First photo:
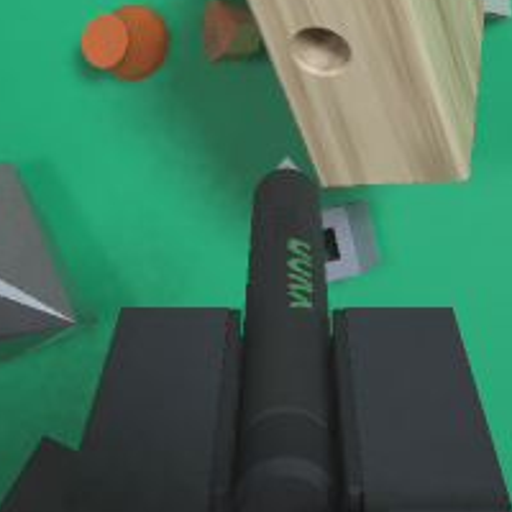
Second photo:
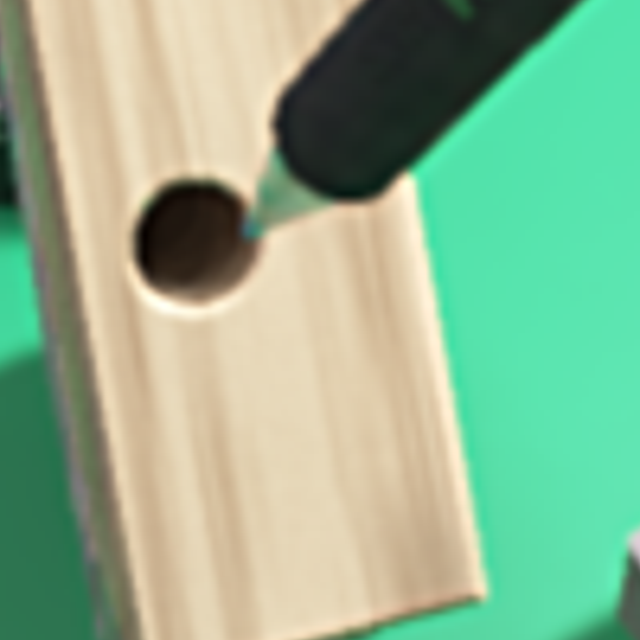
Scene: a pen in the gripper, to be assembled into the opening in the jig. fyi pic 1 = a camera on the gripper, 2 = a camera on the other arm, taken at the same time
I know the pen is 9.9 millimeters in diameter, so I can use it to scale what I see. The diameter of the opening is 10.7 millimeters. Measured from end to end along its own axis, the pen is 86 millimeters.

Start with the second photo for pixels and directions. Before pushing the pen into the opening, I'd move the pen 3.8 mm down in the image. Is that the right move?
No. Swing the pen's tail end 14° left and 27° down in the image, pivoting on its leading end. Then make that move, and guide it straight in.
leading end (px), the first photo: (286, 160)
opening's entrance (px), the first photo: (320, 51)
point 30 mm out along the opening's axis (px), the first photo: (285, 181)
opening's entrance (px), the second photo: (195, 245)
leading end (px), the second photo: (248, 233)
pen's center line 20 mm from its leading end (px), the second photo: (359, 114)
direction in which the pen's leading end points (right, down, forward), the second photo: [-0.45, 0.50, 0.74]
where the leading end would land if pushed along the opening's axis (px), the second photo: (201, 199)
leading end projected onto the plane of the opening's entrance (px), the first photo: (320, 36)
